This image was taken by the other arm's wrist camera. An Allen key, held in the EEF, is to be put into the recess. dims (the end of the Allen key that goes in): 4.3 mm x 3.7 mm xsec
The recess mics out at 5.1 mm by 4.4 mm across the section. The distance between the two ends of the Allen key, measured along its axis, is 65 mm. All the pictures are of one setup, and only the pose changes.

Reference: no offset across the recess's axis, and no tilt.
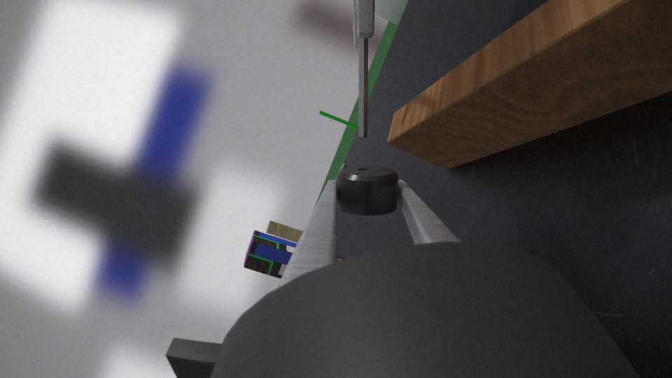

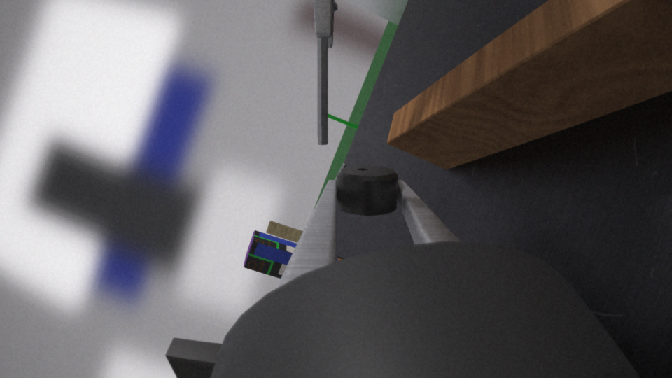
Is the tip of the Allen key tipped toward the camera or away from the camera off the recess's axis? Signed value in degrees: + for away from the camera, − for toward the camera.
0
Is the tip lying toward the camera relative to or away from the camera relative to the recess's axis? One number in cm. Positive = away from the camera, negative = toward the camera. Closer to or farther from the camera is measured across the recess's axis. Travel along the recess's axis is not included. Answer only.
-1.0
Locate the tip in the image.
[322, 144]
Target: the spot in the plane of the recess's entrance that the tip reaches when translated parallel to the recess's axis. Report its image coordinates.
[323, 173]
